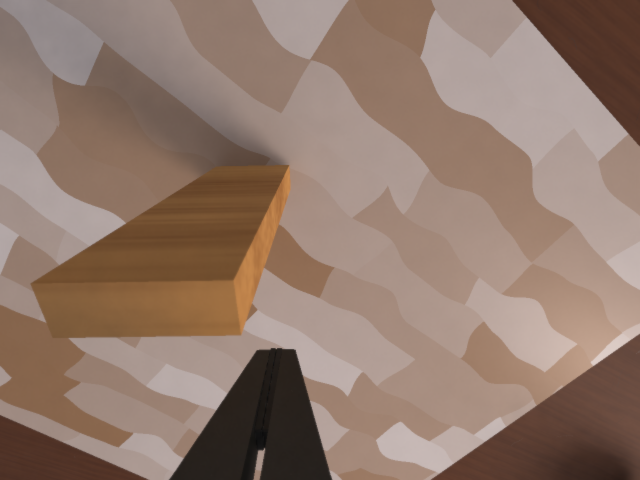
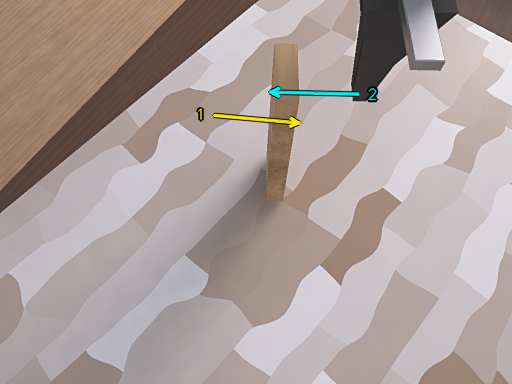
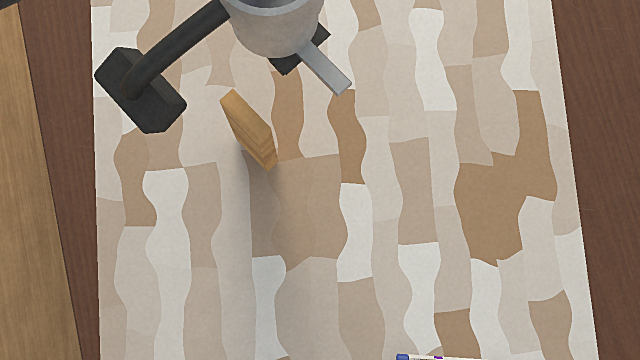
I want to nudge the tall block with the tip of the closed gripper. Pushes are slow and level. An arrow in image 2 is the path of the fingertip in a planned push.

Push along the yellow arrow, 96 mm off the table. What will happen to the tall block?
It starts to tip over.
